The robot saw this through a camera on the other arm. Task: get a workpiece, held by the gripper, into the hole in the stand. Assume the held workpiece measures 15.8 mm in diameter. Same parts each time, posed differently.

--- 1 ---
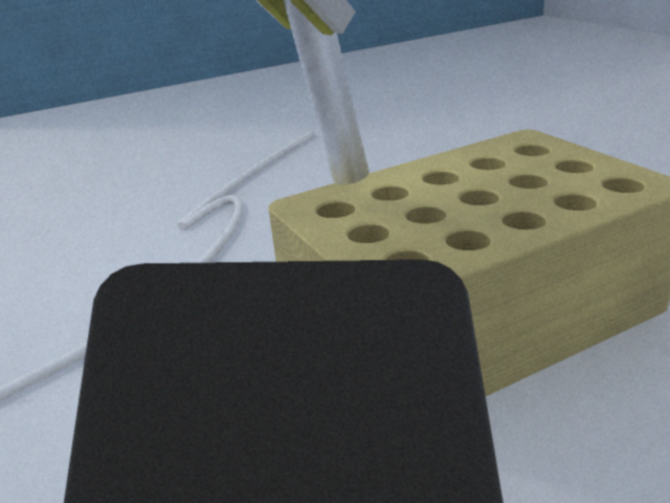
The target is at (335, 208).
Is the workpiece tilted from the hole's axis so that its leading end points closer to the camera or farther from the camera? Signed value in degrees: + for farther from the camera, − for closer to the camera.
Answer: +3

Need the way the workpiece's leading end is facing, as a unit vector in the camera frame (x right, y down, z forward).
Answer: [0.24, 0.83, 0.51]

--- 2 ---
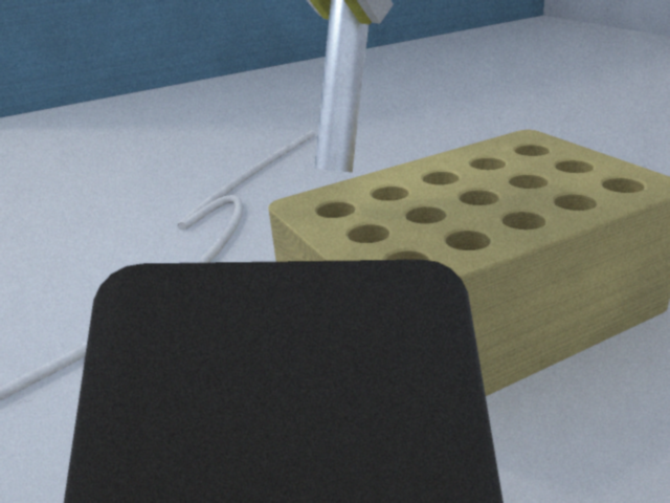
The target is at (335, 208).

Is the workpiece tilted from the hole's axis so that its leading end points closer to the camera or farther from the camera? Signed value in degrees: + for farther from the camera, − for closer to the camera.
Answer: -21

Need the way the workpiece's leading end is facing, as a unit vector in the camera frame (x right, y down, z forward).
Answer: [-0.10, 0.99, 0.13]

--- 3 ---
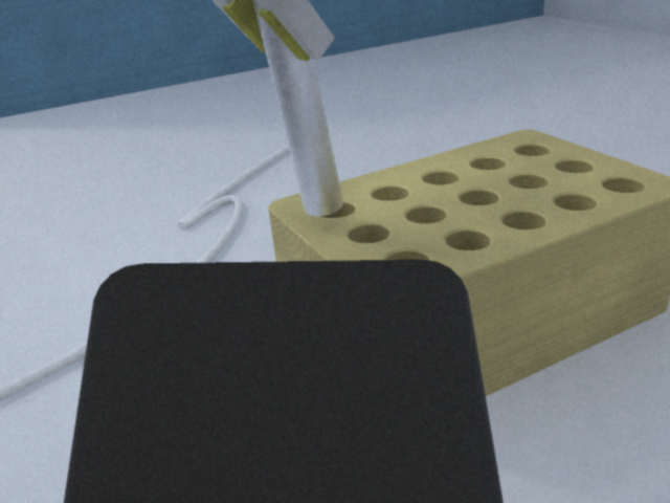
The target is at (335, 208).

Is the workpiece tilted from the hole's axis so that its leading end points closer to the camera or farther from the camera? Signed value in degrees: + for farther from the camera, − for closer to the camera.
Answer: +4

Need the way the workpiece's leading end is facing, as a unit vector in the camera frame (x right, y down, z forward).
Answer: [0.18, 0.82, 0.54]

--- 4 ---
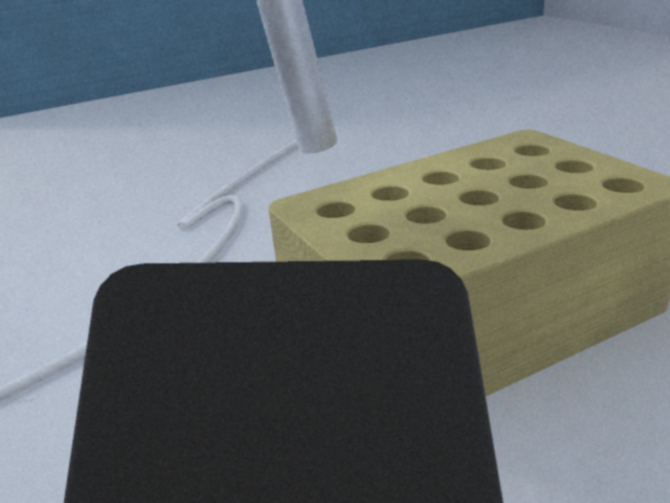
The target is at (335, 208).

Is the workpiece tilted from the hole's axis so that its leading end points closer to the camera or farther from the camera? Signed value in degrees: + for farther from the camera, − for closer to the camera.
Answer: +3

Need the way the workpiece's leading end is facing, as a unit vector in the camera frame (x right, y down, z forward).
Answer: [0.23, 0.83, 0.51]
